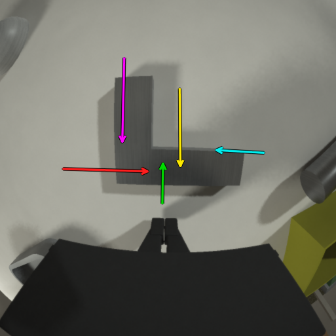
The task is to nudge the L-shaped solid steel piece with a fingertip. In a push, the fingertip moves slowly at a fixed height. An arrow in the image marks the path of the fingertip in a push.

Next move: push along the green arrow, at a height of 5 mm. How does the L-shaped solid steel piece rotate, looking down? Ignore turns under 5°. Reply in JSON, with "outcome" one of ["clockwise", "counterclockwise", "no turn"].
{"outcome": "no turn"}

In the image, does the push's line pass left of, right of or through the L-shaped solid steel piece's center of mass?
Through it

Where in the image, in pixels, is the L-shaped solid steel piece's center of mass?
(164, 147)

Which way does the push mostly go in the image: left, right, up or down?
up

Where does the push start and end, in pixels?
From (162, 203) to (163, 163)
